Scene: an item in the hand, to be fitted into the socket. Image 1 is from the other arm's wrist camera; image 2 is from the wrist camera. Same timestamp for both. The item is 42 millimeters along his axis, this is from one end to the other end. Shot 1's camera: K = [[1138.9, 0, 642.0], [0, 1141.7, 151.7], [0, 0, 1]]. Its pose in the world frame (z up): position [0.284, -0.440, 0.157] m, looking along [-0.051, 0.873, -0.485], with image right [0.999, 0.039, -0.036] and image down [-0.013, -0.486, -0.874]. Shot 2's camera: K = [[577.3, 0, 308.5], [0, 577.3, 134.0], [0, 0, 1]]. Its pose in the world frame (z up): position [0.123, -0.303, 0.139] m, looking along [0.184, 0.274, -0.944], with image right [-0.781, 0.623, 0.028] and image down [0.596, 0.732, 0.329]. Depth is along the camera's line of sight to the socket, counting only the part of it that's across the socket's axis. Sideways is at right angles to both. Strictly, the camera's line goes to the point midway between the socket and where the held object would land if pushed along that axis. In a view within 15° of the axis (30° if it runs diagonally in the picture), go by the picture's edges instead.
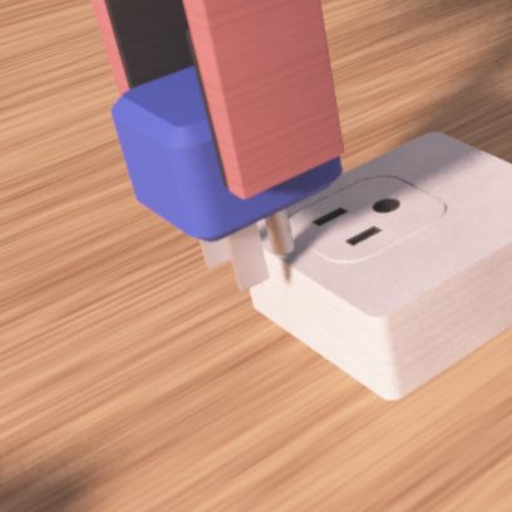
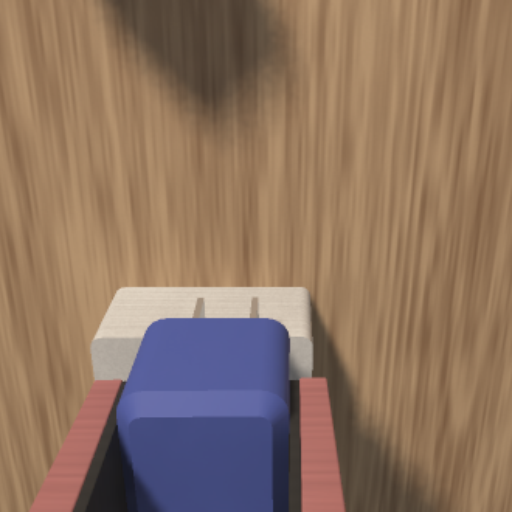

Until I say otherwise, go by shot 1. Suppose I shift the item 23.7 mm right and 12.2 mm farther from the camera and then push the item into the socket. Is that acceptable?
Yes. It's already straight, so go ahead.
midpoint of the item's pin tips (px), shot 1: (259, 262)
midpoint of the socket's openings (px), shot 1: (365, 216)
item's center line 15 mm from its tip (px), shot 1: (245, 202)
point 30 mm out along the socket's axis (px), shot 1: (343, 97)
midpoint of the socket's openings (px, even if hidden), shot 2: (231, 408)
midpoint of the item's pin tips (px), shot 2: (229, 325)
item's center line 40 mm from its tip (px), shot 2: (205, 472)
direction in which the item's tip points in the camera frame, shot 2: [-0.02, -0.33, 0.94]
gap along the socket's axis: 1.5 mm
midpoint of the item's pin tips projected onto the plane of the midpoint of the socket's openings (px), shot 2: (230, 321)
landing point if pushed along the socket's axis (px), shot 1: (261, 268)
